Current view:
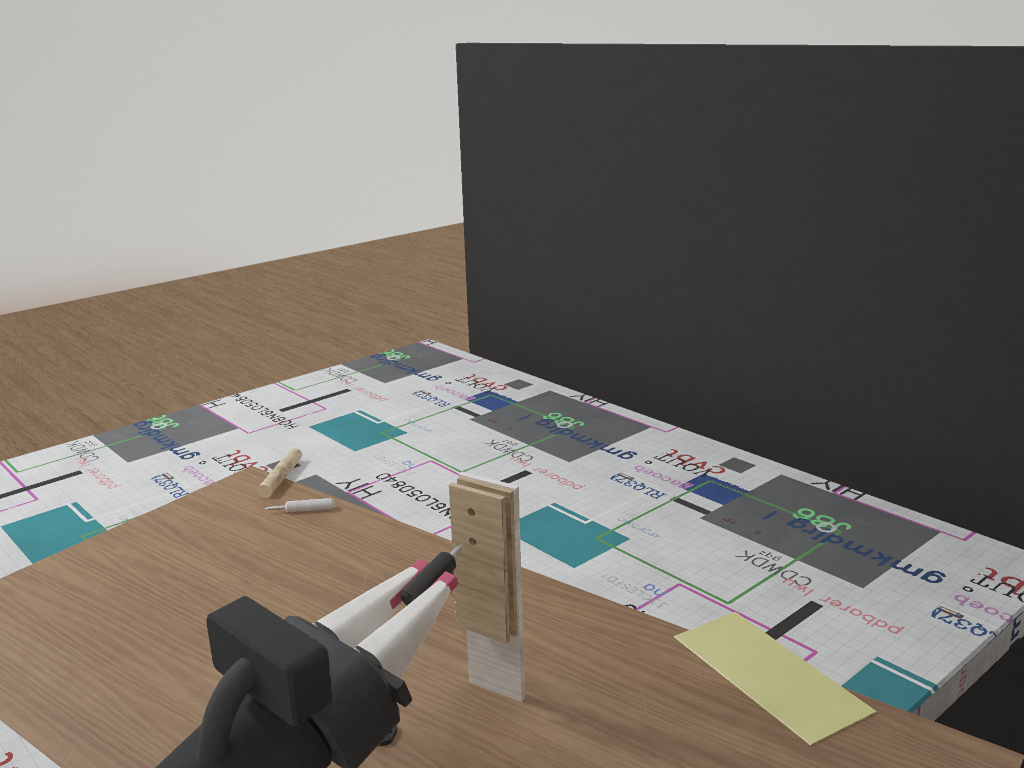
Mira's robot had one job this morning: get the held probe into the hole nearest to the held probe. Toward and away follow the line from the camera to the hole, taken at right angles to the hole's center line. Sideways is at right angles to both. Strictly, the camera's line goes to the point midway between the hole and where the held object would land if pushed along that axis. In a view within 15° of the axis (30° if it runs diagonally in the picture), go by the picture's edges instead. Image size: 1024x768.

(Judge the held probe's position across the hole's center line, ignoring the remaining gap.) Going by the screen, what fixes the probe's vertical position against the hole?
Bring it lower
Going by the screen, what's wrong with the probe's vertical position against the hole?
It's high
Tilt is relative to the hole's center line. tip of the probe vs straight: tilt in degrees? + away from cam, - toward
-18.8°
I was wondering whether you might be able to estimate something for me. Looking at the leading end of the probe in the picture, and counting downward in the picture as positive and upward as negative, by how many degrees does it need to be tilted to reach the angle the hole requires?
+6.7°
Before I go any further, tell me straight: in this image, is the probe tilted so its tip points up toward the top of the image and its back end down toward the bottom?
Yes
